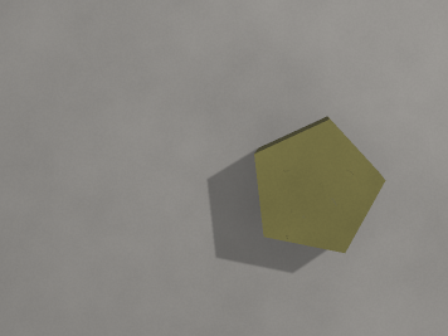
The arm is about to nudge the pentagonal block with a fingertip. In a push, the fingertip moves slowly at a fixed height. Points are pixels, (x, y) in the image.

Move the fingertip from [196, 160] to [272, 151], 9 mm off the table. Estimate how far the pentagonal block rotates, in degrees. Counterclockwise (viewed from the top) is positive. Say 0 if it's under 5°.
-17
